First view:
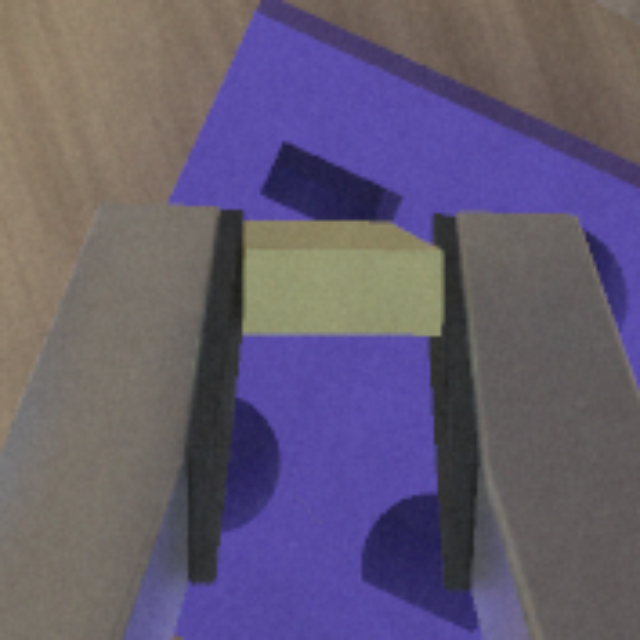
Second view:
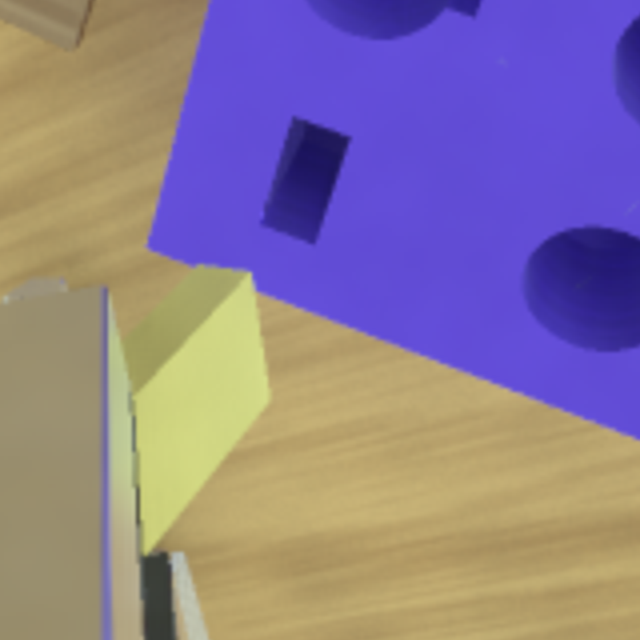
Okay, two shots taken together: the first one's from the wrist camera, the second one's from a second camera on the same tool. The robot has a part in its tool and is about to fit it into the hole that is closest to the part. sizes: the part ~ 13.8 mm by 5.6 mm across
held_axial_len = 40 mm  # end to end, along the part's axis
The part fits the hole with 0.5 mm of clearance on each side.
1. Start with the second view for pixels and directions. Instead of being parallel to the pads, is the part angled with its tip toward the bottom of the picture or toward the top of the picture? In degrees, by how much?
4° down
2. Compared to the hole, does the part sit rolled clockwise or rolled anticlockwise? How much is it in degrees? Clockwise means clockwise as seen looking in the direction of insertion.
23° anticlockwise
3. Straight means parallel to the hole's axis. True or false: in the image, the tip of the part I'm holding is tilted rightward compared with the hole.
True
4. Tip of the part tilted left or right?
Right
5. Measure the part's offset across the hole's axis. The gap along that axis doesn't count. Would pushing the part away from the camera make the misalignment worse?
Yes
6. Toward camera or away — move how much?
1.3 mm toward the camera.
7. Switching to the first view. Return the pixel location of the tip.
[315, 251]
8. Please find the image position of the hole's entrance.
[331, 195]
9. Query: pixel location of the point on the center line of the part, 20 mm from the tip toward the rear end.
[327, 268]
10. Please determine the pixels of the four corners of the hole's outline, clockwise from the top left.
[283, 140], [403, 196], [379, 250], [259, 194]
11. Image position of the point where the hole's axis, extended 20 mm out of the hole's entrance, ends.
[329, 240]
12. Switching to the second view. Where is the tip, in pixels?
[234, 332]
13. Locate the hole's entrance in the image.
[304, 181]
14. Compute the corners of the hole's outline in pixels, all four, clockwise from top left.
[292, 115], [351, 136], [314, 245], [259, 224]
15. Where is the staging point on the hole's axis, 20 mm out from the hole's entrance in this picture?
[255, 284]
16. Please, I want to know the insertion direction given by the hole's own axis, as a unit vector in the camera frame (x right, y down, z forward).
[0.36, -0.44, 0.82]
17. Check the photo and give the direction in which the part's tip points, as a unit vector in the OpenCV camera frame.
[0.53, -0.38, 0.76]
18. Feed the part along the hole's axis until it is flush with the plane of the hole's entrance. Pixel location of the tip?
[301, 191]
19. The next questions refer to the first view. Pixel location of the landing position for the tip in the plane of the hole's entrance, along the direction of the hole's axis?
[320, 190]
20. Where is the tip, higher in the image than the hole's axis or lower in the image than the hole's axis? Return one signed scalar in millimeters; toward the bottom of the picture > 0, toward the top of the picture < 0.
-0.5
